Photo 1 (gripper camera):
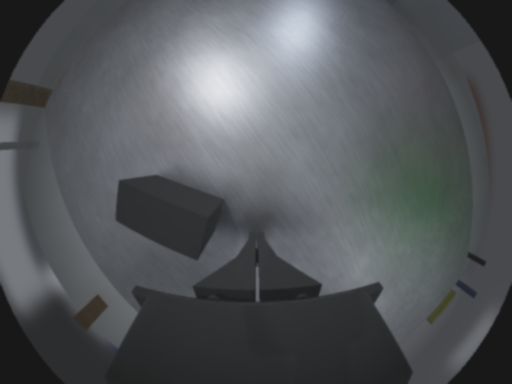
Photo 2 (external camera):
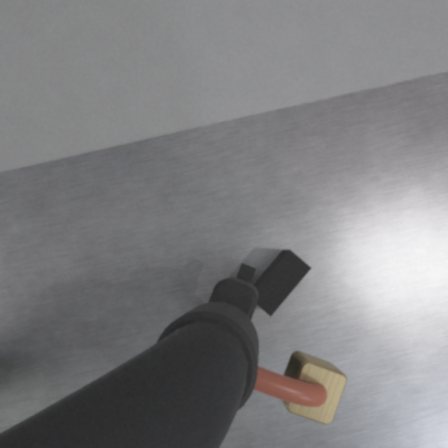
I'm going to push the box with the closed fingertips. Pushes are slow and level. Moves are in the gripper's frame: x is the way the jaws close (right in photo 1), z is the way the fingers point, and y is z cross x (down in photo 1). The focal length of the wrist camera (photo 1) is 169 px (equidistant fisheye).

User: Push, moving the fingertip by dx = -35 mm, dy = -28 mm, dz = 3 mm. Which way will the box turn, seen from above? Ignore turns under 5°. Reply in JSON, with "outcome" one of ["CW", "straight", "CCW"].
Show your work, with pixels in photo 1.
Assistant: The push goes from (256, 241) to (207, 204).
In photo 1, it goes mostly left.
The center of mass is at (171, 209). Projected to the push's height, it's at (180, 204).
The push's line passes above the center of mass.
Pushing left, above the center of mass, turns it counterclockwise.
Answer: {"outcome": "CCW"}

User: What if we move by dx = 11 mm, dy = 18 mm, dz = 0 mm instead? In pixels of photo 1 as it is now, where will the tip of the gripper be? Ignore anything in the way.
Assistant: (270, 259)

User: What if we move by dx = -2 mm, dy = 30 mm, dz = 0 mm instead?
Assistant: (255, 271)

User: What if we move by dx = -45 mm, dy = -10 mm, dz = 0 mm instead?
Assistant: (196, 229)

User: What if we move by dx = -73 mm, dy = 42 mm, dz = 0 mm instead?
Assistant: (179, 275)
